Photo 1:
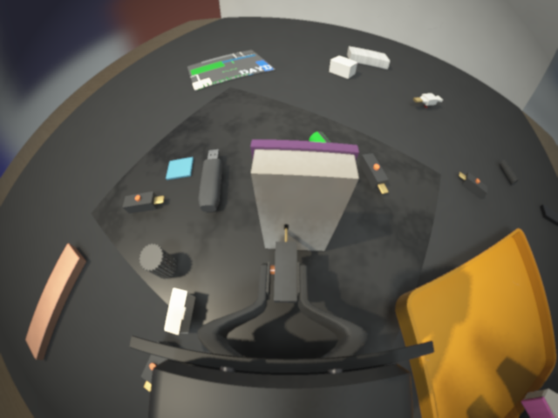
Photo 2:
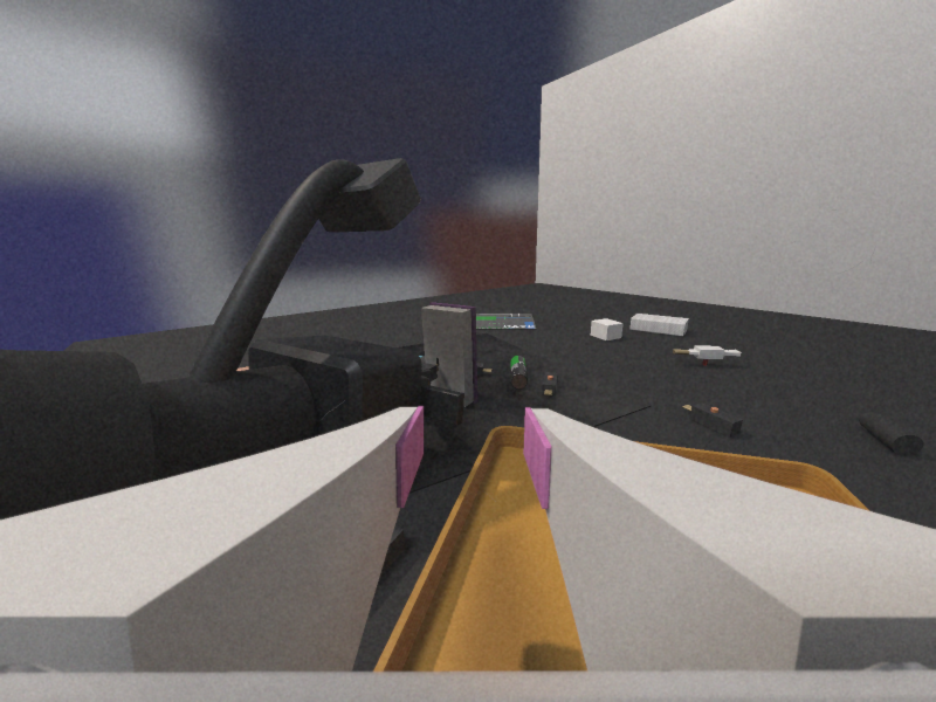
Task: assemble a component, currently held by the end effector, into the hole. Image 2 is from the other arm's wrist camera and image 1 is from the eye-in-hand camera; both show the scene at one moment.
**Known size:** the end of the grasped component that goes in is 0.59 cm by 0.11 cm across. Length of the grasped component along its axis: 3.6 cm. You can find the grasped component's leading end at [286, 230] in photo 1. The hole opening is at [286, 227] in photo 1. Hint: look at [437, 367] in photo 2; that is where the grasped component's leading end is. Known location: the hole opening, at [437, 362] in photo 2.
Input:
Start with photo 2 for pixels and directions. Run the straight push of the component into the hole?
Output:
Not yet. Move the component 3.6 mm up in the image and 2.0 mm closer to the camera. Then push it straight in.

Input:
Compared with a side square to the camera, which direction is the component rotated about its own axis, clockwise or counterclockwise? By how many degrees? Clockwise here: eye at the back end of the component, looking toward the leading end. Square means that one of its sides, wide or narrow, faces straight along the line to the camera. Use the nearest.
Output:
Unclear from this view: probably between 42° clockwise and 7° counterclockwise. A closer look or another angle would help.

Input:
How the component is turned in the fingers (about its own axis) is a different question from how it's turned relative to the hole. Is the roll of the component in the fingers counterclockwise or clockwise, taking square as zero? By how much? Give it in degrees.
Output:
Can't tell exactly from this view: somewhere between 24° clockwise and 8° counterclockwise. A closer look or another angle would help.

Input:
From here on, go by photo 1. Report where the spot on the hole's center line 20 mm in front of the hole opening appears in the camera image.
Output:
[284, 266]

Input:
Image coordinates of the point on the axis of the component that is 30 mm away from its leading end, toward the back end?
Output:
[285, 289]

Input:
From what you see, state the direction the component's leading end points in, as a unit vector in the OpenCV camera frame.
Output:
[0.02, -0.87, 0.48]

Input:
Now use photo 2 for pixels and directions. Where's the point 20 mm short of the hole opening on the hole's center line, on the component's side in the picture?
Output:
[420, 370]

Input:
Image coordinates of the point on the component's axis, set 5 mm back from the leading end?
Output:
[433, 369]

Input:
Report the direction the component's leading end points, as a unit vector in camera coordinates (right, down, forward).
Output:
[0.49, -0.31, 0.81]

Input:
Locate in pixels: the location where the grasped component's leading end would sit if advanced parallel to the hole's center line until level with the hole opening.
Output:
[438, 366]

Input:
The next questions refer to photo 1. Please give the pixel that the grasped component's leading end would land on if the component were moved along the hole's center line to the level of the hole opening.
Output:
[286, 230]
